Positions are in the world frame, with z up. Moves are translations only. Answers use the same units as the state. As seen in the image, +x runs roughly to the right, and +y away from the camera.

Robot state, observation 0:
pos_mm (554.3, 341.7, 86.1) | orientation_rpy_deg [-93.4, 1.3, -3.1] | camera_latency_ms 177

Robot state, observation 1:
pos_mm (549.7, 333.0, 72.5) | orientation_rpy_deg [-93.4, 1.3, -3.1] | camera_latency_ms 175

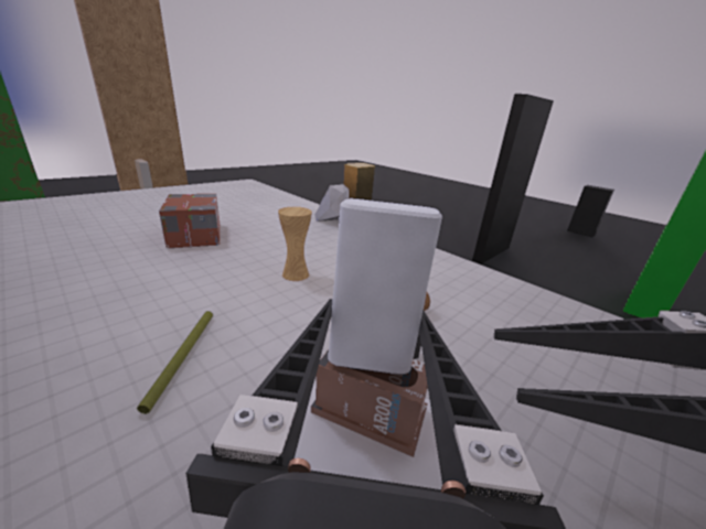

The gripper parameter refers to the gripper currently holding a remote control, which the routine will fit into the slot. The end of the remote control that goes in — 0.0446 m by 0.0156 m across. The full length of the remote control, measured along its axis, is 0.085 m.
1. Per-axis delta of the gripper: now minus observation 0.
(-4.6, -8.7, -13.6)
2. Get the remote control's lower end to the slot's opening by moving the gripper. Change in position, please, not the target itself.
(3.9, 1.7, -3.3)
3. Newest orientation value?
[-93.4, 1.3, -3.1]
